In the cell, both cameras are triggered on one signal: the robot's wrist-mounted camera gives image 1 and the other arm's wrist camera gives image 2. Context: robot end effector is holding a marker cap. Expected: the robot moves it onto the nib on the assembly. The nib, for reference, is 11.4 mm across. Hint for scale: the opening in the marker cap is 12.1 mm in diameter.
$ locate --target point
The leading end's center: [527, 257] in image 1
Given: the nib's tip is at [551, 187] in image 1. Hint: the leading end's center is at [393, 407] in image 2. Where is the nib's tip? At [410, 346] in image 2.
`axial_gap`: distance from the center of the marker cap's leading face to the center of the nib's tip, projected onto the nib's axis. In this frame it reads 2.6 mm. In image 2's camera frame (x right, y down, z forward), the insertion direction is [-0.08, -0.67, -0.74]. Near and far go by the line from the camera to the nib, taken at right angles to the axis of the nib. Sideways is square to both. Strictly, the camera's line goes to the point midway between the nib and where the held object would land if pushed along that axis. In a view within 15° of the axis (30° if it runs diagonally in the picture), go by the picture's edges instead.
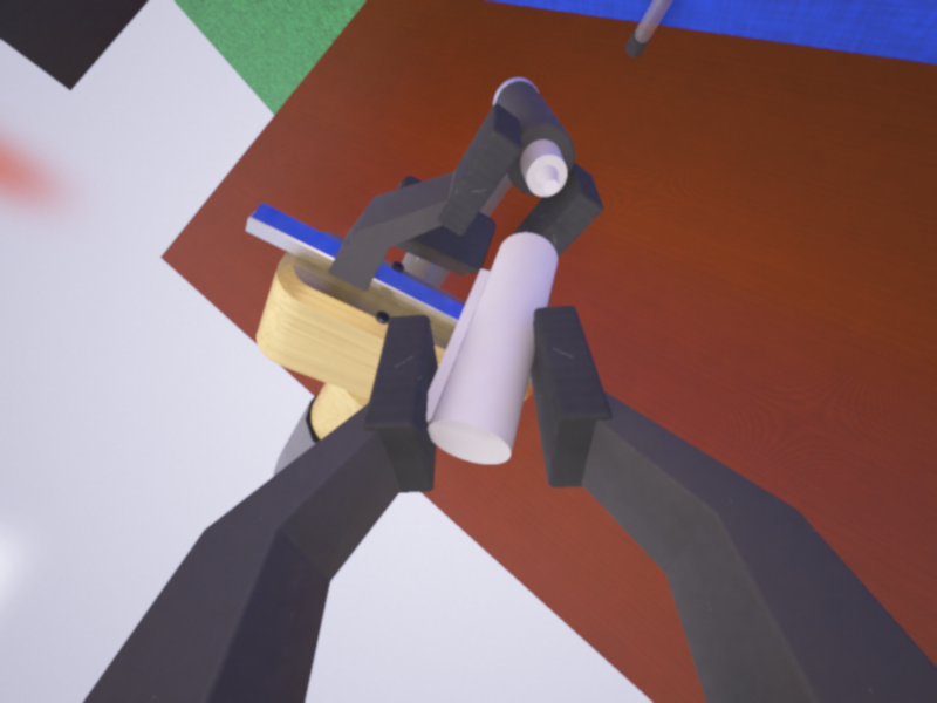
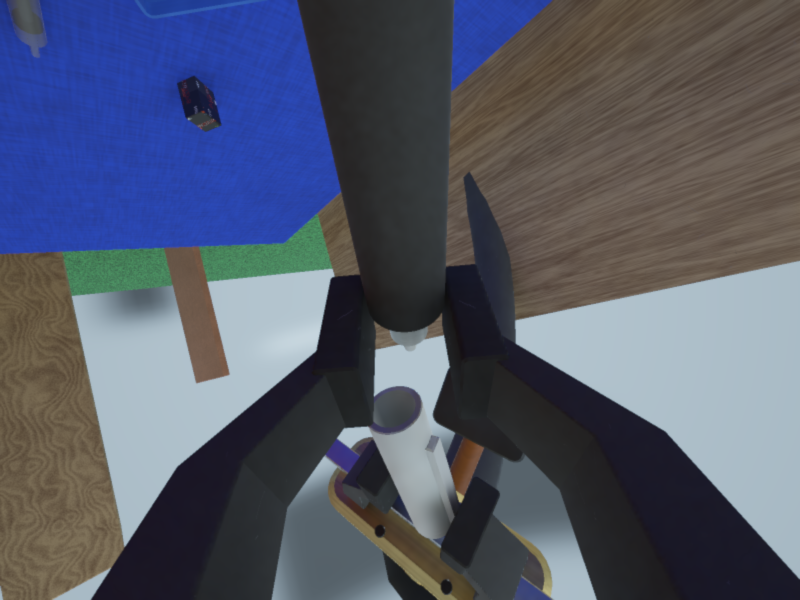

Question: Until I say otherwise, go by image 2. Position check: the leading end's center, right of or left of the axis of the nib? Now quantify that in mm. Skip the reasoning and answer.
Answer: left, 7.2 mm

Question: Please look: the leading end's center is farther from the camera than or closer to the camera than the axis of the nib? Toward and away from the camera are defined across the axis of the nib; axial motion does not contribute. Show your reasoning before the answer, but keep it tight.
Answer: Image 2: leading end at [393, 407], nib at [410, 346]
Image 1: leading end at [527, 257], nib at [551, 187]
Let g be the gap along the axis, d the offset away from image 2's camera, and s the offset to the right in image 2
s ≈ -7.2 mm
In image 2 it looks 15.5 mm out along the axis: 0.56 g - 0.82 d - 0.05 s = 15.5
In image 1 it looks -12.6 mm across the axis (right is positive): 0.92 d - 0.38 s = -12.6
Solving: g = 2.6 mm, d = -16.7 mm
Final answer: closer

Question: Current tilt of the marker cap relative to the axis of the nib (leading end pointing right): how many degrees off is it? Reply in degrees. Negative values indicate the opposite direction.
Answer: -8

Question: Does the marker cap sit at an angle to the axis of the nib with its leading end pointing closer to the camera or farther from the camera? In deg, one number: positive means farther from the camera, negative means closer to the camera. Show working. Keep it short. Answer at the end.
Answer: Leading end at [393, 407]
50 mm back along its center line: [430, 504]
If it were straight, that would be at [405, 464]
The difference has a component of 45.1 px closer to the camera
At about 3.1 px/mm, that's 45.1 / 3.1 = 14.5 mm
Its tail end leans asin(14.5 / 50) = 17° that way, so its leading end points farther from the camera
Final answer: 17

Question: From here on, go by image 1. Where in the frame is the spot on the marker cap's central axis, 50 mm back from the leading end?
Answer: [477, 416]

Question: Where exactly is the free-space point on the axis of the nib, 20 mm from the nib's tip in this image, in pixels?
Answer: [566, 222]

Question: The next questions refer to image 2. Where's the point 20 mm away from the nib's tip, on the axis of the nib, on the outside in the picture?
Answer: [413, 380]

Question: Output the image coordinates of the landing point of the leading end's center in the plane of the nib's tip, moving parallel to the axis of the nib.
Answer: [392, 403]

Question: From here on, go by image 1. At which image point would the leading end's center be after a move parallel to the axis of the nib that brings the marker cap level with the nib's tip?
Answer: [526, 253]
